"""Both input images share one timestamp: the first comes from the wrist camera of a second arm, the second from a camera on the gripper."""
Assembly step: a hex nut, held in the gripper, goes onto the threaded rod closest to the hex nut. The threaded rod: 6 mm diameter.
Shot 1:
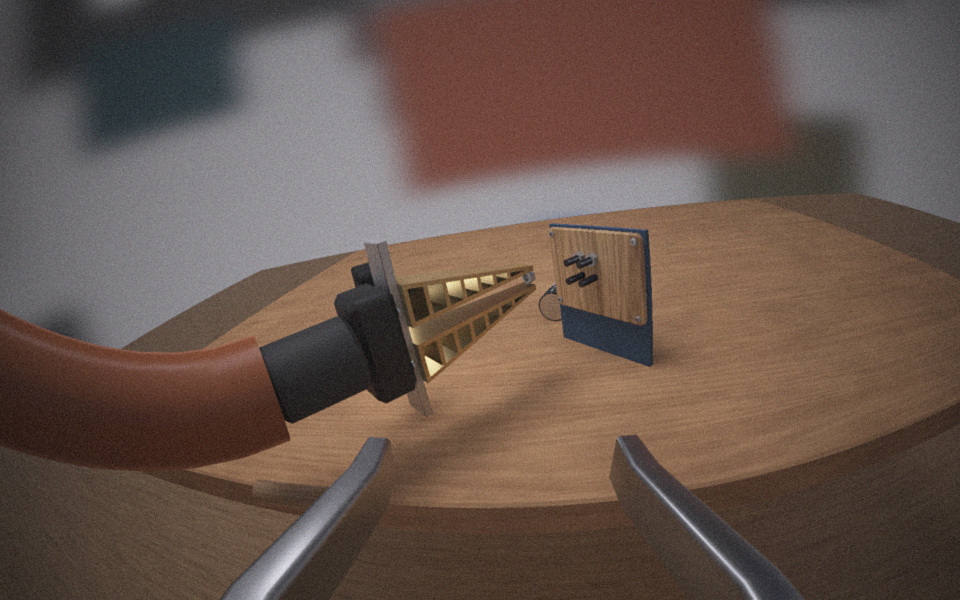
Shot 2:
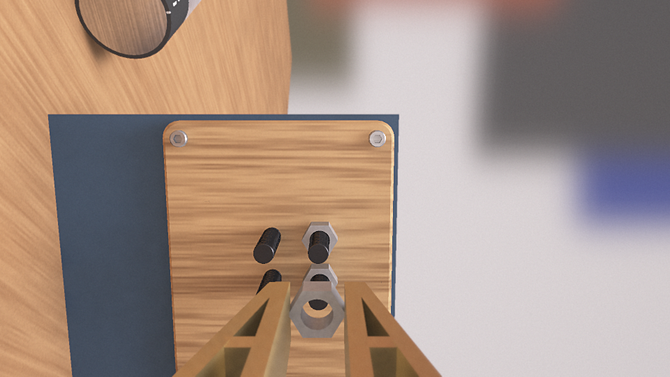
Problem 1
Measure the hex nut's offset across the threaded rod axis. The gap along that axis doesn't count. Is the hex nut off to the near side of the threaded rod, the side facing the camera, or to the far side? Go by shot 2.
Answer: near

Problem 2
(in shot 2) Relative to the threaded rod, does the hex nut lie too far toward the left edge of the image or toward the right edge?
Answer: It lies too far toward the right edge.

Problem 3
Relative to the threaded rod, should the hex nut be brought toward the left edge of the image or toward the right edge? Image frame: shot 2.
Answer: It should be brought toward the left edge.

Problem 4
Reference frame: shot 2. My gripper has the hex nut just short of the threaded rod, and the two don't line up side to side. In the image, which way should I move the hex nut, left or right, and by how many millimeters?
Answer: Left, 1.0 mm
